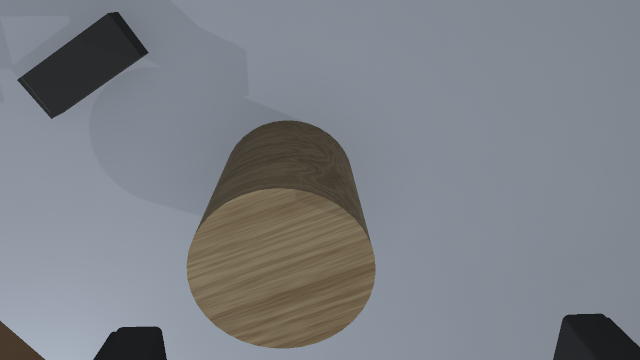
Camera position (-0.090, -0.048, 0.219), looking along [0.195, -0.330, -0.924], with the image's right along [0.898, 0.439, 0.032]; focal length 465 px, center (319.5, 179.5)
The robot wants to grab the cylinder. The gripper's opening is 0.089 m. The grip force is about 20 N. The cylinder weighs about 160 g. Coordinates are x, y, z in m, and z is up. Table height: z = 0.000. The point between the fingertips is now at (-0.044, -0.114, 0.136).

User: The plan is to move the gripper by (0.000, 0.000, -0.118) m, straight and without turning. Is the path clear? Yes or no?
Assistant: No

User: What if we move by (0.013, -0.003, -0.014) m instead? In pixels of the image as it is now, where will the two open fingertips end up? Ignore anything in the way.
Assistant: (225, 345) and (558, 335)
